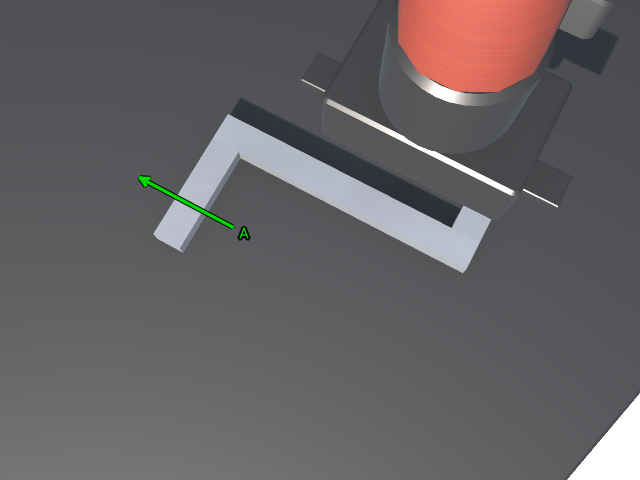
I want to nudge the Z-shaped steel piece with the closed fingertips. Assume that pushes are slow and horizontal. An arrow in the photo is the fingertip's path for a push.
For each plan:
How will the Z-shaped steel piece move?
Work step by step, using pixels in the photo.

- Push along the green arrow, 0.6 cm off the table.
Center of mass: (343, 192)
Path: (232, 226) to (140, 178)
Looking along the push, its line passes 4.7 cm left of the center of mass.
Pushing on the left turns it clockwise.
Answer: It slides, and turns clockwise by about 10° (seen from above).
